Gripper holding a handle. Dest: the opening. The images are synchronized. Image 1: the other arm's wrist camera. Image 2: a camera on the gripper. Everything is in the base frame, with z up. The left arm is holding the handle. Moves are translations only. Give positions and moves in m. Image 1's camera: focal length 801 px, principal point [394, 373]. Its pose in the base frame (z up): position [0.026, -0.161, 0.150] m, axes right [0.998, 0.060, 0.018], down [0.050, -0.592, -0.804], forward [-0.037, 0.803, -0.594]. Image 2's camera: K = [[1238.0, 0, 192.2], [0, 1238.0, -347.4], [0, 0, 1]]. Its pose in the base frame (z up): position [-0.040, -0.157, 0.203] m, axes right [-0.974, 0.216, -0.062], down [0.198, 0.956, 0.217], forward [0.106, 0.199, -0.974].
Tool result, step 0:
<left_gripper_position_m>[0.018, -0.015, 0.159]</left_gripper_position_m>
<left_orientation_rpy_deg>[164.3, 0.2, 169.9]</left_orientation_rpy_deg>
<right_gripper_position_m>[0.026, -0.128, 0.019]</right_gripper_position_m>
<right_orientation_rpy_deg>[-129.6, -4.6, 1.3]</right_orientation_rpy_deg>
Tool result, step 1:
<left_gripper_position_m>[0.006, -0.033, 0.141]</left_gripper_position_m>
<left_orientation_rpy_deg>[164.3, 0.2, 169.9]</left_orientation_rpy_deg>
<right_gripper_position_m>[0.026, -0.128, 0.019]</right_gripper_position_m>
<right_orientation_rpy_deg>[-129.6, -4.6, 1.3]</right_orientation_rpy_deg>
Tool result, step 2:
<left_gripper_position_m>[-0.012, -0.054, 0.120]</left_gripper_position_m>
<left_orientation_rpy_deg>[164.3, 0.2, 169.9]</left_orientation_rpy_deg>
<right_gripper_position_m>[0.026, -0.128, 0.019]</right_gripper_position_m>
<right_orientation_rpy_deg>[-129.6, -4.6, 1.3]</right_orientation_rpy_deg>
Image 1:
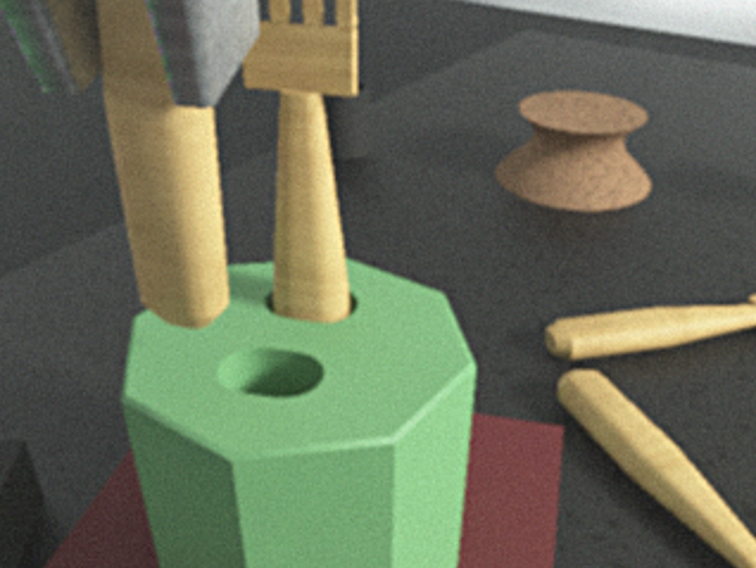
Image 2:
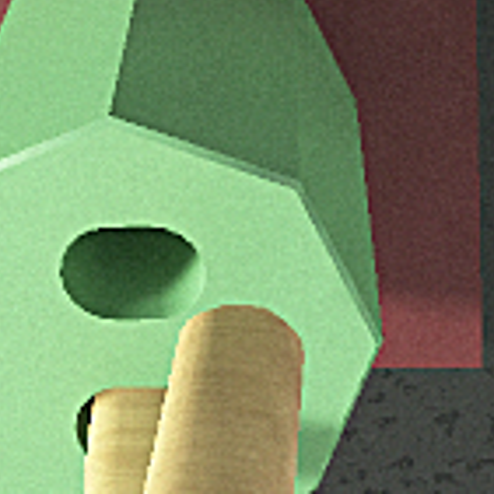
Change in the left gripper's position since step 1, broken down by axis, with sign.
[-0.018, -0.021, -0.021]
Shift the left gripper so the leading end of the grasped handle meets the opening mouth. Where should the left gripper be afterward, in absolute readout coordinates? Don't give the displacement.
[0.002, -0.057, 0.111]
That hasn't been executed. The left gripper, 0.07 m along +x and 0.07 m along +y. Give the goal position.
[0.058, 0.016, 0.120]
